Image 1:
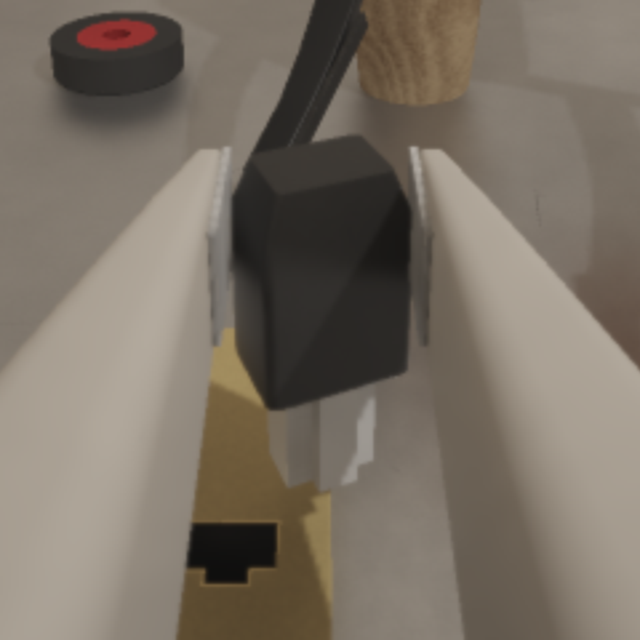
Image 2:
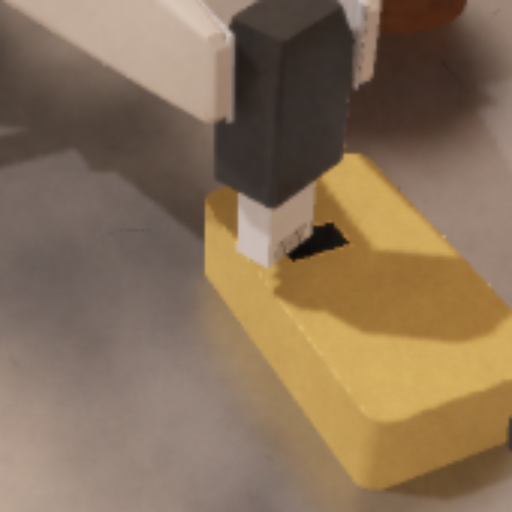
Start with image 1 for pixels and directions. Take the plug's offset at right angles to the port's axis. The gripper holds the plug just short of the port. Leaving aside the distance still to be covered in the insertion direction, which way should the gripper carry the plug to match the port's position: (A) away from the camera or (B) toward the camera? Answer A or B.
B
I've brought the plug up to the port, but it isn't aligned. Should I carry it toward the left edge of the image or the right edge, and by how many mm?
The left edge, 11.9 mm
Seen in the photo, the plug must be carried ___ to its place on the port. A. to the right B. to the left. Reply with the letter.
B
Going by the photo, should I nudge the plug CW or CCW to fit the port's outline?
Nudge it 23° CW.
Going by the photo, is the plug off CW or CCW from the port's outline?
It's off 23° CCW.
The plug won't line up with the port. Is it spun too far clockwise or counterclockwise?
It's spun 23° too far counterclockwise.
